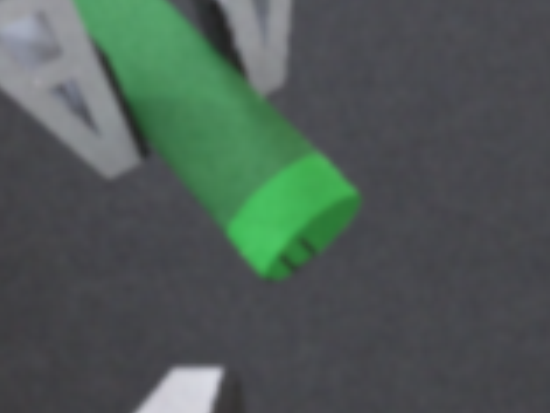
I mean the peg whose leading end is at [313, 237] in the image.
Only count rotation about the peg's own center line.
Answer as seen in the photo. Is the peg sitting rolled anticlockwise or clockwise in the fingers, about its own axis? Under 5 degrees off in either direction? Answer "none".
Anticlockwise
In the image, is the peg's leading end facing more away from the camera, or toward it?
Toward
